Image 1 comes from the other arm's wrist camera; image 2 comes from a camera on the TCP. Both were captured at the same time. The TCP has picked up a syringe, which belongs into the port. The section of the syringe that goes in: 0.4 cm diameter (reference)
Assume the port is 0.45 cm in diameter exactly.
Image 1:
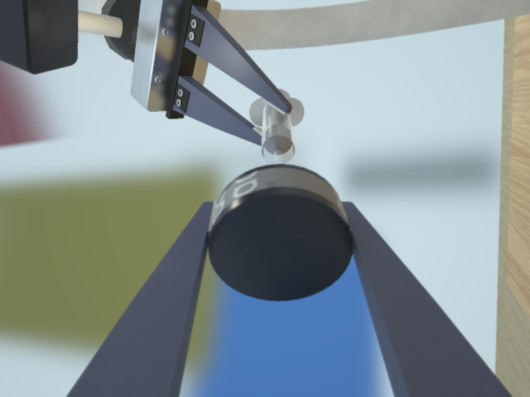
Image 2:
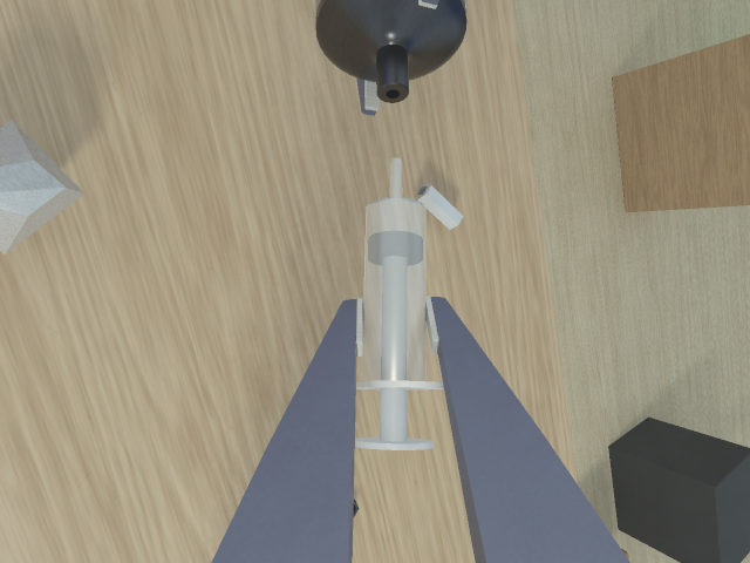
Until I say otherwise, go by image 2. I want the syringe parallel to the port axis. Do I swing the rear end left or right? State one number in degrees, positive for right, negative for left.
2.3
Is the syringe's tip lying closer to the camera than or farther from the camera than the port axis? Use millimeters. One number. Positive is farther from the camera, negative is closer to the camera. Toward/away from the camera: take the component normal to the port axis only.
2
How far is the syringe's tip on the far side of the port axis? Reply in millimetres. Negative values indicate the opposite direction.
2
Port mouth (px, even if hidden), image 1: [277, 188]
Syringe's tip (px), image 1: [278, 166]
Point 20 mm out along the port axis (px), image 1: [275, 166]
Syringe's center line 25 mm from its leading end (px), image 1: [277, 143]
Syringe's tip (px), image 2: [396, 160]
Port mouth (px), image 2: [392, 94]
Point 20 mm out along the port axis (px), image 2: [394, 151]
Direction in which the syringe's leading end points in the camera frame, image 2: [0.02, -0.97, 0.24]
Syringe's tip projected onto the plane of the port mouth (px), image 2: [394, 97]
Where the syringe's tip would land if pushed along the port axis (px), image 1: [280, 190]
